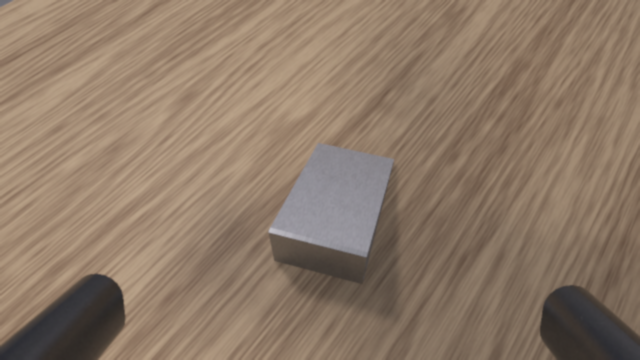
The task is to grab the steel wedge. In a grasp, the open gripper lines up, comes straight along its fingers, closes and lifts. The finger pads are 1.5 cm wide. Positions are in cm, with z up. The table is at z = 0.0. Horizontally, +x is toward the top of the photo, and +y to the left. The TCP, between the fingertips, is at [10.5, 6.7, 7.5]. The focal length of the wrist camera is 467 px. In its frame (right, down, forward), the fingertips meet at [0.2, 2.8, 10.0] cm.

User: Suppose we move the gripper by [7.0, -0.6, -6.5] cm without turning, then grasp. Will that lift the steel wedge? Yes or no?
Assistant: Yes
